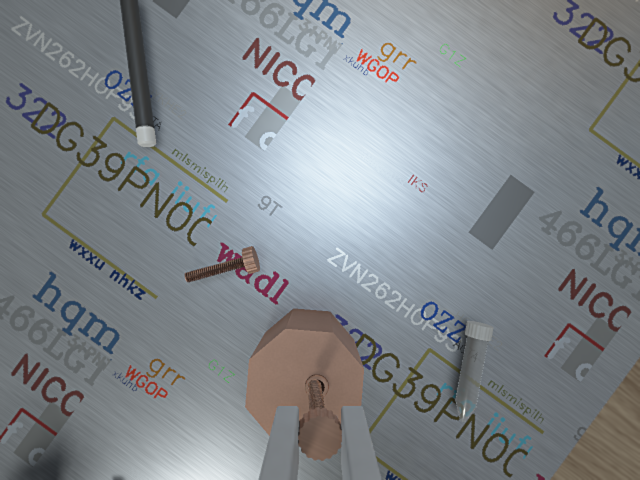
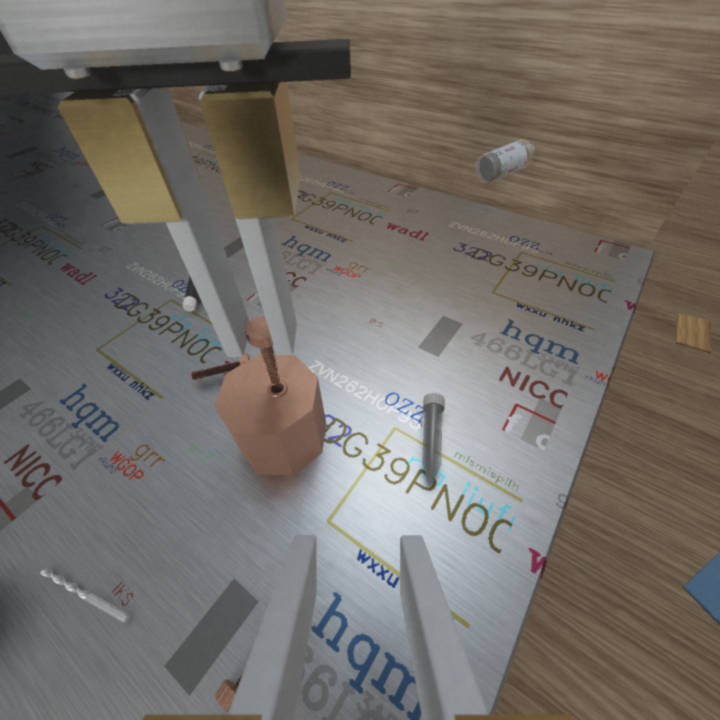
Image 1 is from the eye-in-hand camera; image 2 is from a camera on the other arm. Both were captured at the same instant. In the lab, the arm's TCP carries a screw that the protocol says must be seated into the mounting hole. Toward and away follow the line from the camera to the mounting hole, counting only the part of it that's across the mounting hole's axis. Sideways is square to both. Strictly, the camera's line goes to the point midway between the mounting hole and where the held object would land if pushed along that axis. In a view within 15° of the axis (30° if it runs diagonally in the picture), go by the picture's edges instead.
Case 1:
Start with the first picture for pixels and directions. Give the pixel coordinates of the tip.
(314, 385)
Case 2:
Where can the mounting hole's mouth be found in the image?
(316, 387)
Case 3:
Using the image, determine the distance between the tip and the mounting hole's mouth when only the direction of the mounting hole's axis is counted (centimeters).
0.36 cm
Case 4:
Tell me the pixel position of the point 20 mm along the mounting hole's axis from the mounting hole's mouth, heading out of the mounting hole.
(316, 409)
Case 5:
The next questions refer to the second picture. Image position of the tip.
(274, 380)
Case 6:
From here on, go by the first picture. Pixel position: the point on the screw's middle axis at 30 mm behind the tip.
(318, 423)
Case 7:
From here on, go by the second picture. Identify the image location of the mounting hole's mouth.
(277, 388)
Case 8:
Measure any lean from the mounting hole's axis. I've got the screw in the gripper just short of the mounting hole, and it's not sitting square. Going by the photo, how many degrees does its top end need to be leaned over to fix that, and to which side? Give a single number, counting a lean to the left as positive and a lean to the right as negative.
3.0°
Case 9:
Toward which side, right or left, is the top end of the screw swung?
right
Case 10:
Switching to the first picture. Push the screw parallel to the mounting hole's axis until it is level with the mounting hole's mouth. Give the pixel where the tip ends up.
(314, 382)
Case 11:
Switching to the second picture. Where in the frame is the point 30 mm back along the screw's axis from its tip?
(264, 341)
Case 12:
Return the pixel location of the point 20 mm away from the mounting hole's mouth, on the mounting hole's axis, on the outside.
(268, 363)
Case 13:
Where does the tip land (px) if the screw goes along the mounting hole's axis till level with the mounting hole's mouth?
(275, 384)
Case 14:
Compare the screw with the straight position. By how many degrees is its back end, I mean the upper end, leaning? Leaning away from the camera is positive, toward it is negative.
-2.4°
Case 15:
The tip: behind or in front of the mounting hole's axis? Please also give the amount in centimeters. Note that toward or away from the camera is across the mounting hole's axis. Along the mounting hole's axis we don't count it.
behind, 0.23 cm
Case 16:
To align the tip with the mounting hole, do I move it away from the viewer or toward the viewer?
toward
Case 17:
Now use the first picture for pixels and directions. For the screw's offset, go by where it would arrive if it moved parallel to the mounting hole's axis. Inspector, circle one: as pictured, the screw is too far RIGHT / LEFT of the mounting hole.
Left
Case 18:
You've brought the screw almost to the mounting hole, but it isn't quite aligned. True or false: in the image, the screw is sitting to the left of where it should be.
True
